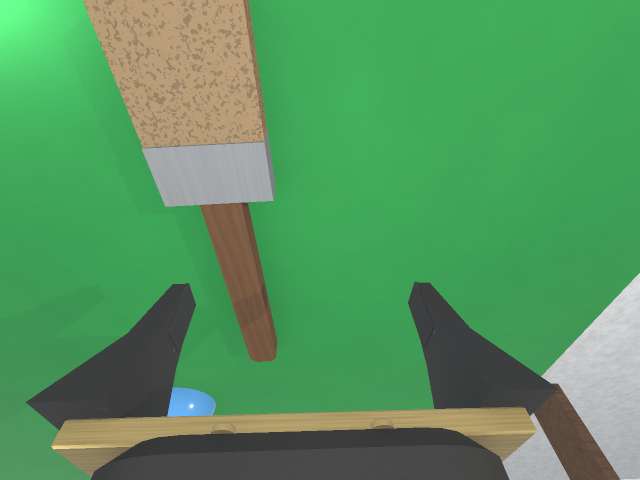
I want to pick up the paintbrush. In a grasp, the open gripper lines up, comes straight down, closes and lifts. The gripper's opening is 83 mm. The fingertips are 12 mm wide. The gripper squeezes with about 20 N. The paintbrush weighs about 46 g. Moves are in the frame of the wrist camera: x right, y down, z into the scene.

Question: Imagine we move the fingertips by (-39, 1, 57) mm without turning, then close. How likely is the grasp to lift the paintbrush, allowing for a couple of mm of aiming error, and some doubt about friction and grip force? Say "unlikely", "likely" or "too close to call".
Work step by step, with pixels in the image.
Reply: Open fingertips: (164, 277) and (313, 276)
Their height above the table: 4 mm
Way in: clear.
The fingers overlap it by 8 mm from their tips.
Width at the pads: 17 mm
Once gripped, the pads press on it head-on.
Weight: about 46 g
Center of mass: (226, 208), 48 mm horizontally from the middle of where it's gripped
The pads can hold that.
Answer: likely

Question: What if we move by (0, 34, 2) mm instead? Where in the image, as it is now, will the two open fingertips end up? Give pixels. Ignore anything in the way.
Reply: (194, 383) and (409, 378)

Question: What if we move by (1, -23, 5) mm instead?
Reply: (200, 233) and (408, 233)

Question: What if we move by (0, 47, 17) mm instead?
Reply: (209, 397) and (399, 392)

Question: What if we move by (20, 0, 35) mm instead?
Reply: (263, 281) and (430, 280)

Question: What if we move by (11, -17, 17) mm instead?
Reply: (235, 247) and (425, 247)

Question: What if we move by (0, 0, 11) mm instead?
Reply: (203, 289) and (403, 287)

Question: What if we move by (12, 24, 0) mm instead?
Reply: (224, 357) and (441, 353)

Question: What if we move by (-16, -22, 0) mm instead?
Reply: (149, 235) and (368, 235)
